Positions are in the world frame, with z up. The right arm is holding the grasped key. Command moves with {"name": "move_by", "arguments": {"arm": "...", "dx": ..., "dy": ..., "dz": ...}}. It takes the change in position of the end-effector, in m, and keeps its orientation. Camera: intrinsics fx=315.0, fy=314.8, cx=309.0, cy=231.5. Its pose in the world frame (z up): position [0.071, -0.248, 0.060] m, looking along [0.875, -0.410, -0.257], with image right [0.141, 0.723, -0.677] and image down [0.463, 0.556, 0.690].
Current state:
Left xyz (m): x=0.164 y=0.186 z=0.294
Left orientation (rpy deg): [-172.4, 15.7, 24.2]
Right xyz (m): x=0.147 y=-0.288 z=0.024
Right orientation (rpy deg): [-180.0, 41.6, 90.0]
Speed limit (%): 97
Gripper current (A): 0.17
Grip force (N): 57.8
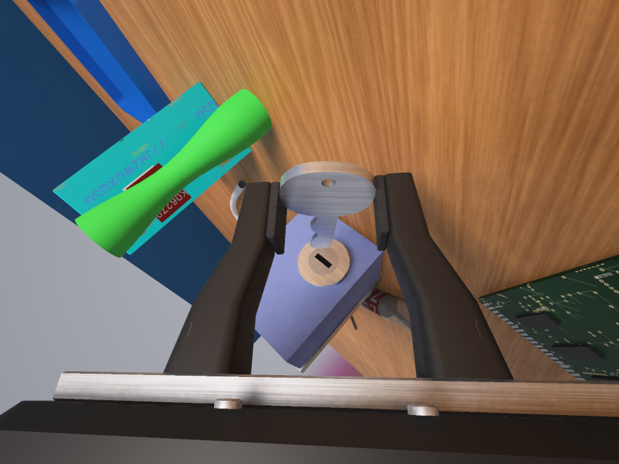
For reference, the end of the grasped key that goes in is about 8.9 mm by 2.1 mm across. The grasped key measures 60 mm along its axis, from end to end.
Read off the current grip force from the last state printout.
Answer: 57.8 N
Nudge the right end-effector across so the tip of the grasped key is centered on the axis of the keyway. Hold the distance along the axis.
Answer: {"name": "move_by", "arguments": {"arm": "right", "dx": 0.000, "dy": -0.003, "dz": -0.002}}
